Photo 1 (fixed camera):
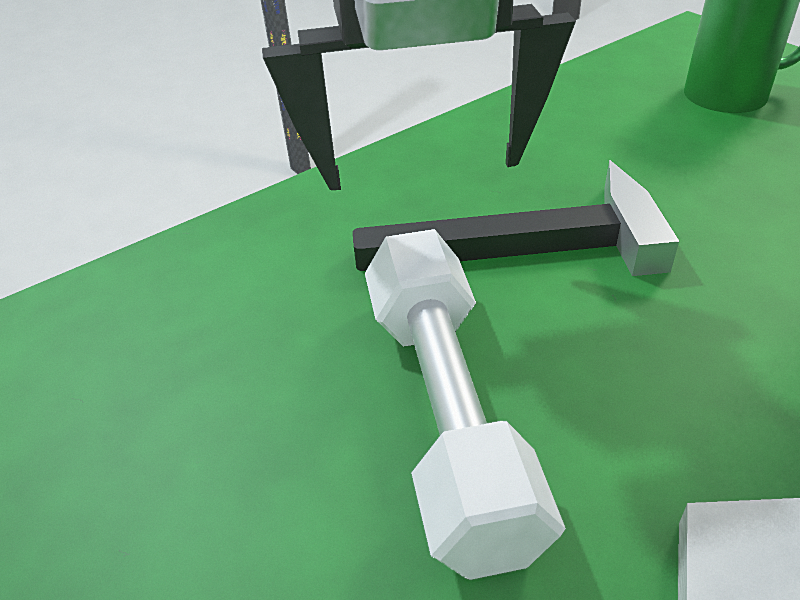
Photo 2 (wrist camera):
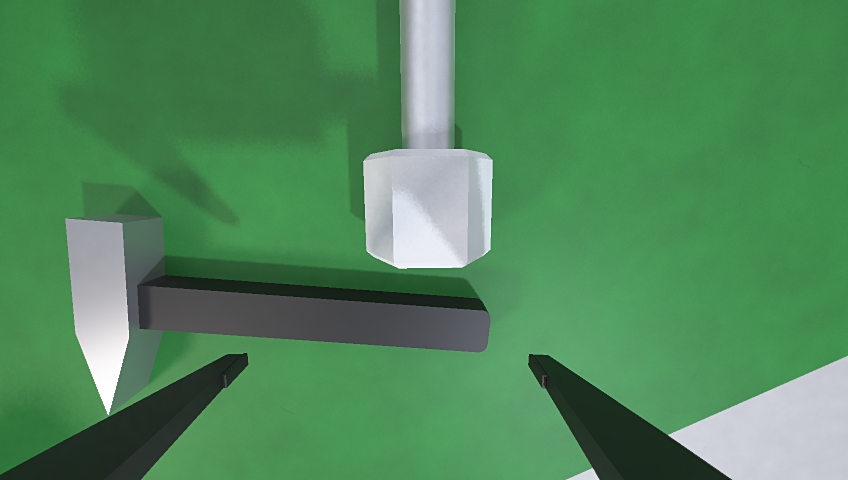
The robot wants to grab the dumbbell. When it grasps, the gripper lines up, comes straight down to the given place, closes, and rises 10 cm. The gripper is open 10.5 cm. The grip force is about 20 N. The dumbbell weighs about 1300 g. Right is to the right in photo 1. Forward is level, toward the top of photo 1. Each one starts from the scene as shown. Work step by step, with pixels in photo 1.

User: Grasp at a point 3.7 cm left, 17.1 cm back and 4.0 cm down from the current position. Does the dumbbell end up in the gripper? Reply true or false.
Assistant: Open fingertips: [251, 461] and [465, 425]
Their height above the table: 2.9 cm
Way in: a finger hits the dumbbell at [467, 417].
Answer: false

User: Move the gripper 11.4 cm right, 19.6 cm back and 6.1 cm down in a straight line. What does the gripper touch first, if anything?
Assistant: Path of the gripper's tip: [424, 176] to [678, 504]
Height above the table: 6.8 cm to 0.7 cm
After 6.6 cm, a finger hits the dumbbell at [392, 261].
Answer: The dumbbell
